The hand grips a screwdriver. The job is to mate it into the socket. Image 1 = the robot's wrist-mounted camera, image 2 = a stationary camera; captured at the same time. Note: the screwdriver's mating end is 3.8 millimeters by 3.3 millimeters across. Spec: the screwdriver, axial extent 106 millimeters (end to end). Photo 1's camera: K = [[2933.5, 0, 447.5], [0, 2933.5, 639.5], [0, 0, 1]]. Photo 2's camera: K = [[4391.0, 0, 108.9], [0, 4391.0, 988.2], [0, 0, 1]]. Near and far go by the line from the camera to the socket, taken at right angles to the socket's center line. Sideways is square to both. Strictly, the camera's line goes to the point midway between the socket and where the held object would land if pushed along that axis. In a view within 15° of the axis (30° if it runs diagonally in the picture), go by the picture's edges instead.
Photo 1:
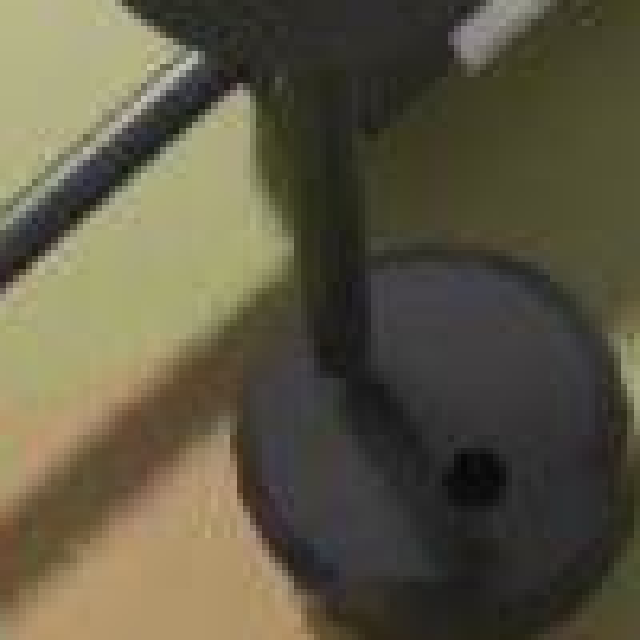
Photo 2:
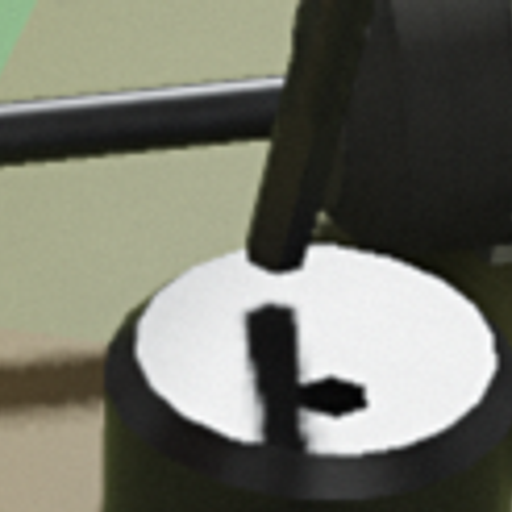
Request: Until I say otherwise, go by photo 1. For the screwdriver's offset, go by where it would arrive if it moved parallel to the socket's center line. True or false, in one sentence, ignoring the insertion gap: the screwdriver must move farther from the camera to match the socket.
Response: False, it must not move farther from the camera.

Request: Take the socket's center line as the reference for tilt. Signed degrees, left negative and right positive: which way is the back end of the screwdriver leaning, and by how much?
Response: +10°

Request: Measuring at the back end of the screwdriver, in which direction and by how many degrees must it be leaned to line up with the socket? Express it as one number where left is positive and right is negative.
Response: +10°

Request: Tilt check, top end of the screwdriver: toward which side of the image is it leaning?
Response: Right

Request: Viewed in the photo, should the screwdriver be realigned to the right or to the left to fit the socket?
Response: Right

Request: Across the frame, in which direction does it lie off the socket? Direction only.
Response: left

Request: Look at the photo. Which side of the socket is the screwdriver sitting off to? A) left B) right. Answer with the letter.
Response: A
